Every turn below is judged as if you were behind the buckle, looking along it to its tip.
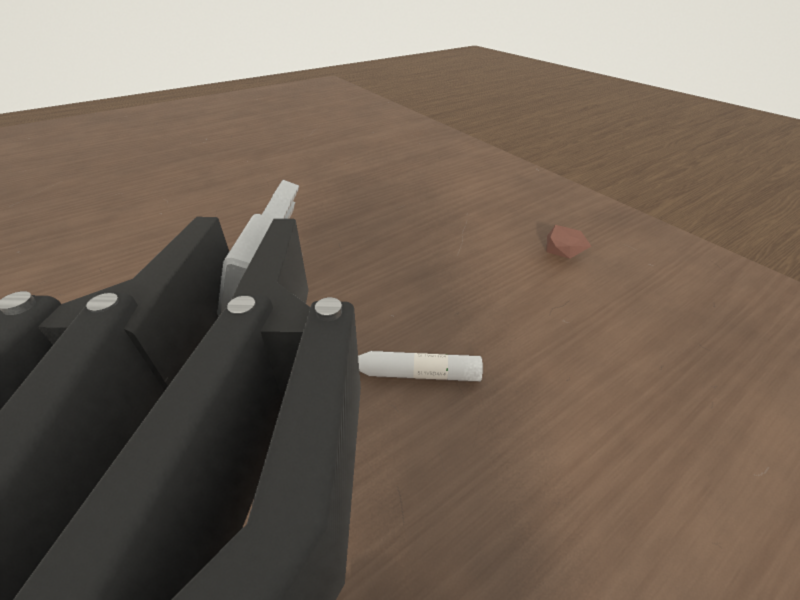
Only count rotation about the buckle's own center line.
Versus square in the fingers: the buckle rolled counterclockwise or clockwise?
clockwise
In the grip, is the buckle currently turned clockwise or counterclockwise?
clockwise
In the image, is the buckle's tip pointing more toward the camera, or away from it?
away
